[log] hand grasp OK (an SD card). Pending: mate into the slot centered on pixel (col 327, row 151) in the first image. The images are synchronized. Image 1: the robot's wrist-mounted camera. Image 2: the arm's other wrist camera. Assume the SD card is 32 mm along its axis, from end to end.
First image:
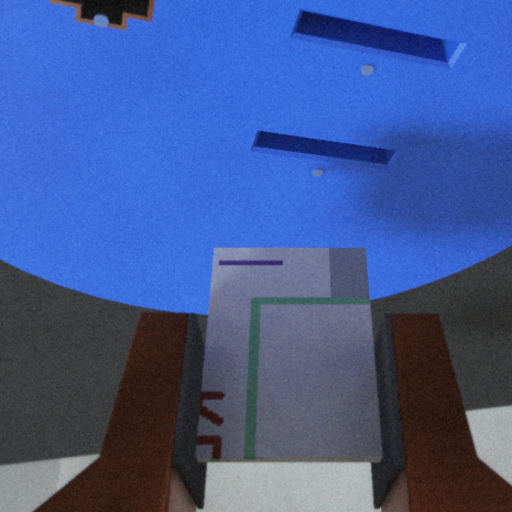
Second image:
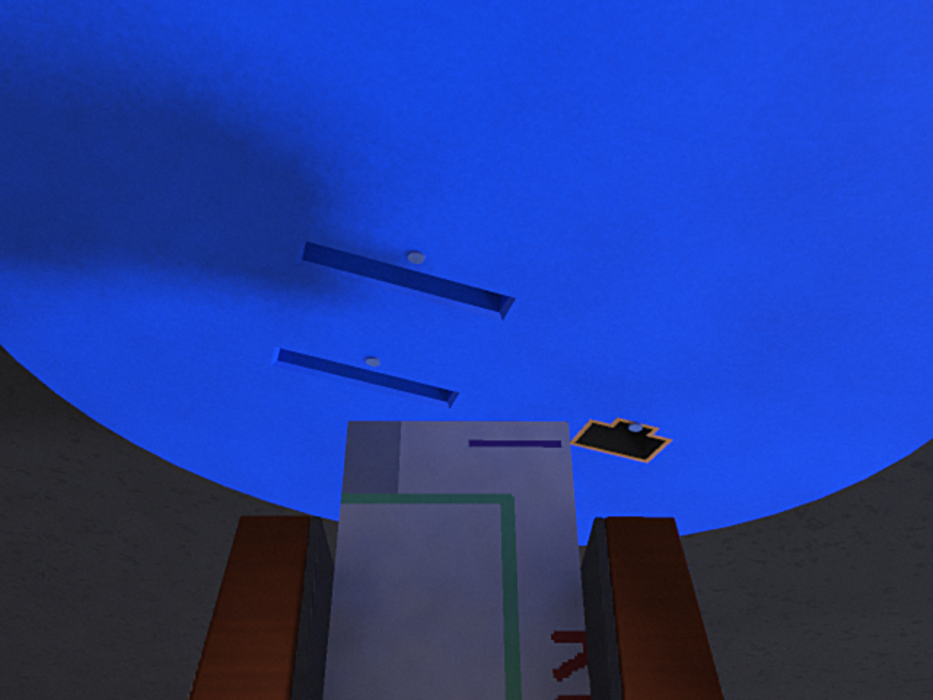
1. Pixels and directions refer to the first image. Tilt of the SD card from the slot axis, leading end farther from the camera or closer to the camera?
Closer

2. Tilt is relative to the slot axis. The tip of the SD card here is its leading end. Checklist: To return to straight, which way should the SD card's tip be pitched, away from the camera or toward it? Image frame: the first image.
The tip should be pitched 2° away from the camera.

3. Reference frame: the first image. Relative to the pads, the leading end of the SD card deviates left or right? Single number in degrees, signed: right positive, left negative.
0

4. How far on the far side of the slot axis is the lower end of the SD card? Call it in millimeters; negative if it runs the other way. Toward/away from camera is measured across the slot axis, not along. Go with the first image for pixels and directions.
0

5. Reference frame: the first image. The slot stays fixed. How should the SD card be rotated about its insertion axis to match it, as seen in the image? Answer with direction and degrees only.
clockwise 17 degrees

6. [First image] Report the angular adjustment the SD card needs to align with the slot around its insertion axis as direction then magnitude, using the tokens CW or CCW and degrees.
CW 17

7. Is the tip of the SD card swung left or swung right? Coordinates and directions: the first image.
It's swung right.
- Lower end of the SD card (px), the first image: (290, 250)
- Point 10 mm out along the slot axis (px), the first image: (335, 193)
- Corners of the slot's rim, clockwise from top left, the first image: (260, 133), (396, 153), (388, 167), (254, 149)
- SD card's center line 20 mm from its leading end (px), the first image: (289, 371)
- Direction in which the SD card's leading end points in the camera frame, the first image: [0.00, -0.80, 0.60]
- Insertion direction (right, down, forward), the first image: [-0.10, -0.77, 0.63]
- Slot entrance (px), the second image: (405, 282)
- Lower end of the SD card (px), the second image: (458, 424)
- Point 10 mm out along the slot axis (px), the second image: (393, 348)
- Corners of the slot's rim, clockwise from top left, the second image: (305, 244), (509, 299), (499, 317), (300, 264)
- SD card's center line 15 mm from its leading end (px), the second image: (457, 552)
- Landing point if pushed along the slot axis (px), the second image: (475, 282)
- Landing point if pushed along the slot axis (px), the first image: (279, 158)
